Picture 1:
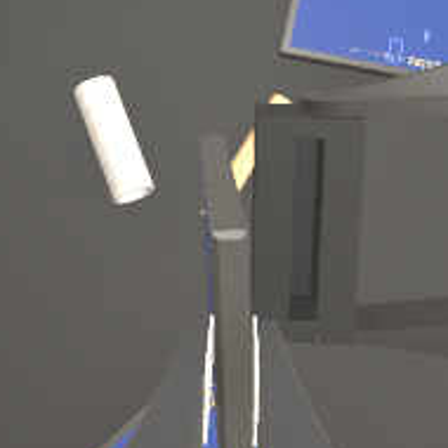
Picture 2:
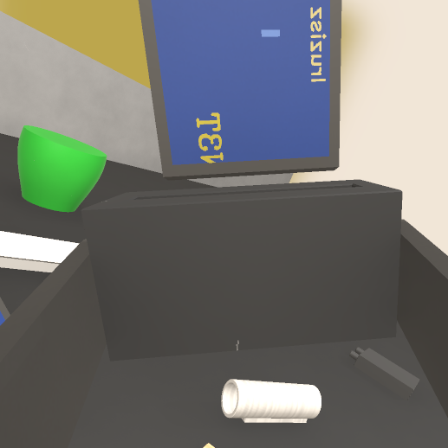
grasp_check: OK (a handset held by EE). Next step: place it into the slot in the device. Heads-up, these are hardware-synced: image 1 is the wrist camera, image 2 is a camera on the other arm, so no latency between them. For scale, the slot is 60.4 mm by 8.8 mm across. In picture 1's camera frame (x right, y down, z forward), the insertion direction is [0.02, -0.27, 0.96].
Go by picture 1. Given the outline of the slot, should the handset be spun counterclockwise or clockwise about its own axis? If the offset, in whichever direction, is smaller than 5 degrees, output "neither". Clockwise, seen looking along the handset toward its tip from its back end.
neither

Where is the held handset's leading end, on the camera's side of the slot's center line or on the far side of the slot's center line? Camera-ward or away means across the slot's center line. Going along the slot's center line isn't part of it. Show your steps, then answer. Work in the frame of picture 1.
Picture 1: tip at (215, 226), slot at (305, 233)
Picture 2: tip at (252, 174), slot at (247, 191)
Let g be the gap along the axis, d the offset away from picture 1's camera, and s the offset to the right in picture 1
s ≈ -28.4 mm
In picture 1 it looks -9.2 mm out along the axis: 0.29 g + 0.94 d + 0.18 s = -9.2
In picture 2 it looks 5.5 mm out along the axis: 0.99 g - 0.01 d - 0.1 s = 5.5
Solving: g = 2.6 mm, d = -5.2 mm
Answer: camera's side

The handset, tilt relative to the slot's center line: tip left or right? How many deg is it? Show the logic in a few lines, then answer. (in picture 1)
Tip at (215, 226)
50 mm back along its center line: (222, 278)
If it were straight, that would be at (209, 278)
The difference has a component of 12.7 px right
At about 3.87 px/mm, that's 12.7 / 3.87 = 3.3 mm
Its back end leans asin(3.3 / 50) = 4° that way, so its tip points left
Answer: left, 4 degrees

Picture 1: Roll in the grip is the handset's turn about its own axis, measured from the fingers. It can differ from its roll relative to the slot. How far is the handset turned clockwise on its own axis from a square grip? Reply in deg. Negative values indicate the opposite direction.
-4
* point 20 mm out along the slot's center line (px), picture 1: (310, 252)
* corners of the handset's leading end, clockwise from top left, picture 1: (205, 138), (219, 138), (225, 309), (212, 309)
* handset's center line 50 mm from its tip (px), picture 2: (242, 4)
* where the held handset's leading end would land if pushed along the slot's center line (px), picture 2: (253, 181)
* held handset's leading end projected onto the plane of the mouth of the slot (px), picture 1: (215, 224)
